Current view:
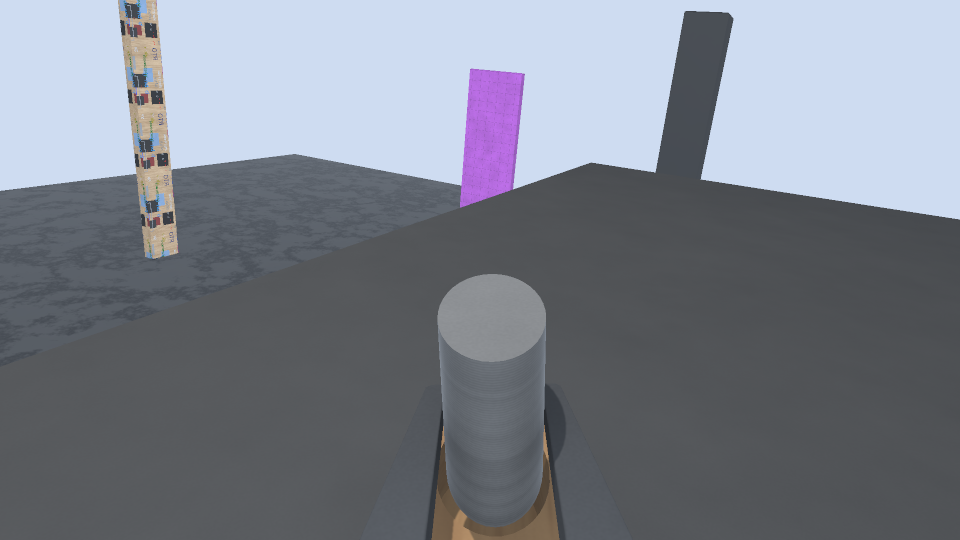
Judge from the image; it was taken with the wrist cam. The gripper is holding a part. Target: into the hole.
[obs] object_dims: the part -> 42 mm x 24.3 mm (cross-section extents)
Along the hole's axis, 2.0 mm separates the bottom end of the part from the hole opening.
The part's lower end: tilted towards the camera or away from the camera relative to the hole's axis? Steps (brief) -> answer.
If it were straight, the part would be seen about 53° from end-on
It's seen about 49° from end-on
Its upper end leans 53 - 49 = 4° towards the camera, so its lower end points away from the camera
So: away
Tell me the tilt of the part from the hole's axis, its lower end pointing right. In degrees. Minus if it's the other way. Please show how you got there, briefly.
Lower end at x=494, y=460
30 mm back along its center line: x=492, y=359
If it were straight, that would be at x=505, y=355
The difference has a component of 12.7 px left
At about 4.25 px/mm, that's 12.7 / 4.25 = 3.0 mm
Its upper end leans asin(3.0 / 30) = 6° that way, so its lower end points right
So: +6
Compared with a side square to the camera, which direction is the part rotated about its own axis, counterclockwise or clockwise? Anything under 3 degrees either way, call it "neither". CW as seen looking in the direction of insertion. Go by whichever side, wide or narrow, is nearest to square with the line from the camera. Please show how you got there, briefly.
Across its lower end, its midline runs from x=446, y=461 to x=541, y=460
Square to the camera, that would run from x=446, y=461 to x=541, y=460
So it's rolled about 0°
So: neither
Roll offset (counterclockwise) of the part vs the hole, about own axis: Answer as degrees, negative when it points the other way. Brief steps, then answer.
Across its lower end, its midline runs from x=446, y=461 to x=541, y=460
Matched to the hole, that would run from x=447, y=459 to x=542, y=461
So it's rolled about 3° counterclockwise
So: +3
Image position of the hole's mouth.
x=493, y=466
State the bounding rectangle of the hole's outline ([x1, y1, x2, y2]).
[436, 414, 549, 536]
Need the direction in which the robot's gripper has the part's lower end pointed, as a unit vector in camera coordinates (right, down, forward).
[0.02, 0.92, 0.38]
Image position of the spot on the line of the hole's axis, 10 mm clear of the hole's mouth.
x=496, y=433
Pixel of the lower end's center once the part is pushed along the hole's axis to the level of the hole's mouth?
x=493, y=467
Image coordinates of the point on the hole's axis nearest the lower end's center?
x=494, y=459
